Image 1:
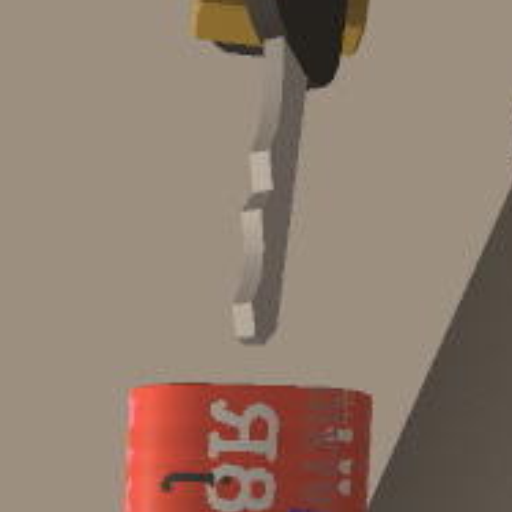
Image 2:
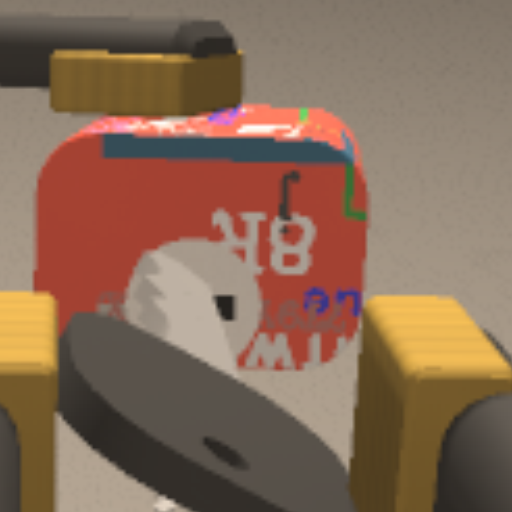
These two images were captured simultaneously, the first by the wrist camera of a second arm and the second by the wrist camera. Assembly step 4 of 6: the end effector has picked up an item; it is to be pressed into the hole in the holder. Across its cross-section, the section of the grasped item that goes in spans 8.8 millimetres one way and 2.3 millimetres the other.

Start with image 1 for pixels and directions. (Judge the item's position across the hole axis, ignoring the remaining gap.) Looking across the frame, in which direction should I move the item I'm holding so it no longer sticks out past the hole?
To the right.
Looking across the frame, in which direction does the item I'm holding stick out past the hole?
To the left.
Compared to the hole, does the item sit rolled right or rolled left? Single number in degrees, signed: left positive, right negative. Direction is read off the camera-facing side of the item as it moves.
29
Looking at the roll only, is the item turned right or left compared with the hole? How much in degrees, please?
left, 29°
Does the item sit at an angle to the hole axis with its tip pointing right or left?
left
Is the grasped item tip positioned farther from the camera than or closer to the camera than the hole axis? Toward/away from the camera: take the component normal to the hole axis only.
closer
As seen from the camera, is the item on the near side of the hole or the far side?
near
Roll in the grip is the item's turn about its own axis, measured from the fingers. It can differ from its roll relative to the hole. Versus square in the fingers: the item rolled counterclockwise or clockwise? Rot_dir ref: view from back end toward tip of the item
clockwise
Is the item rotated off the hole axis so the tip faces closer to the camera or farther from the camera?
closer
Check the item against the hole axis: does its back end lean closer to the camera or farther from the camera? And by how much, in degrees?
farther, 10°
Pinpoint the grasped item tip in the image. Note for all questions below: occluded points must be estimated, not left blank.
[250, 341]
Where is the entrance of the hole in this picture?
[291, 409]
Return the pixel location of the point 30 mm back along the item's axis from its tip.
[281, 88]
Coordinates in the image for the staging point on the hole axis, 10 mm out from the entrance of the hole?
[295, 320]
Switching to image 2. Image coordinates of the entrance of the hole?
[193, 305]
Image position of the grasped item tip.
[165, 267]
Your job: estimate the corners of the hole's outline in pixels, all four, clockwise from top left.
[151, 291], [235, 295], [234, 320], [150, 315]
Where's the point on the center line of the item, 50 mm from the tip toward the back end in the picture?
[208, 449]
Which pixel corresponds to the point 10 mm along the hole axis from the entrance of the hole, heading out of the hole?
[185, 325]
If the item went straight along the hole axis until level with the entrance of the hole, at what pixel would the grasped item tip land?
[171, 256]
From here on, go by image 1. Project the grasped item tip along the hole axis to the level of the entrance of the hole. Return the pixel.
[247, 404]
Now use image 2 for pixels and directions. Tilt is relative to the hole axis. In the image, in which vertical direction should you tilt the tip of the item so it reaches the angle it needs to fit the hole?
Down
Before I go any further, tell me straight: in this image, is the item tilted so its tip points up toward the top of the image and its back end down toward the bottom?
Yes
